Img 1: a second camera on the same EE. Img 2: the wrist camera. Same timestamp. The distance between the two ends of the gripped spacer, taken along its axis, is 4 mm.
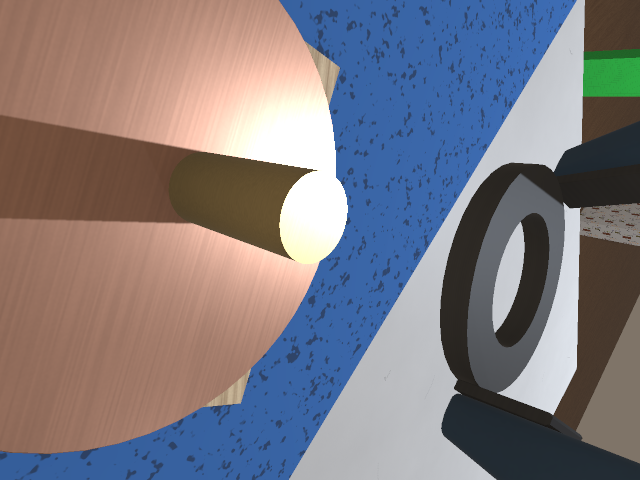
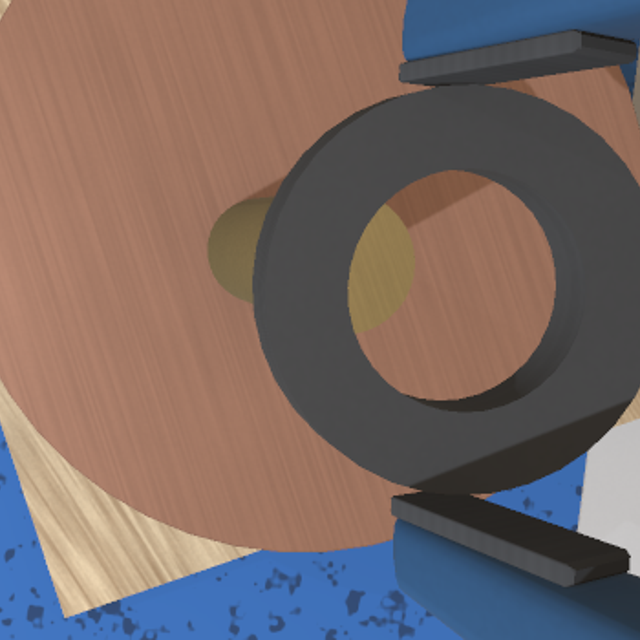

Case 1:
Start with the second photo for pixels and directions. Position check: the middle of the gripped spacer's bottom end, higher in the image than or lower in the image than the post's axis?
lower

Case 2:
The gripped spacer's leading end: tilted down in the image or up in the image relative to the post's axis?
up

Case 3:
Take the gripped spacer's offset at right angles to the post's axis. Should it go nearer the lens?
No

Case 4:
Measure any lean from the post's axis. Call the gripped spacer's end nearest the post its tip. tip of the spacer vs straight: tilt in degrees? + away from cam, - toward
-2°

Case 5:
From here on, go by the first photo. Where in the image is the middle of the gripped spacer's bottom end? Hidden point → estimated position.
(497, 274)

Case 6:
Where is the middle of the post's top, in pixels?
(315, 218)

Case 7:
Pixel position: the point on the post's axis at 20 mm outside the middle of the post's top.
(393, 238)

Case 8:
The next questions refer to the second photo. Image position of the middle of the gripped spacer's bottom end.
(443, 285)

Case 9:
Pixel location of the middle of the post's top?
(343, 262)

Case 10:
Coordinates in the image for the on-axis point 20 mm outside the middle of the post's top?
(406, 270)

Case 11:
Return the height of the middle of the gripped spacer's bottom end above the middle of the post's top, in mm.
38.2 mm

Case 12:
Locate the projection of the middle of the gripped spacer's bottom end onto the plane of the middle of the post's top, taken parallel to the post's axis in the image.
(310, 263)

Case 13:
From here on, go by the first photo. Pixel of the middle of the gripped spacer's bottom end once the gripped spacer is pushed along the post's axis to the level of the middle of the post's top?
(327, 228)
